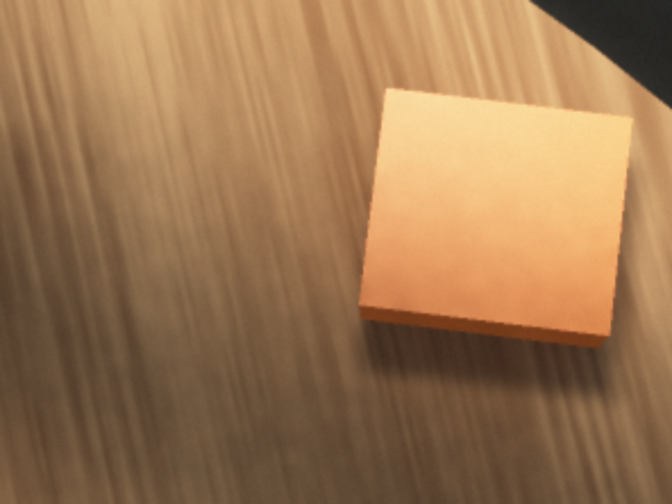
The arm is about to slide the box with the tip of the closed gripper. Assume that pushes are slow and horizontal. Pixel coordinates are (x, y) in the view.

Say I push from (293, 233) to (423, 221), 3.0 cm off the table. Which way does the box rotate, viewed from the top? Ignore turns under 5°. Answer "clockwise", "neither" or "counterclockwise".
neither
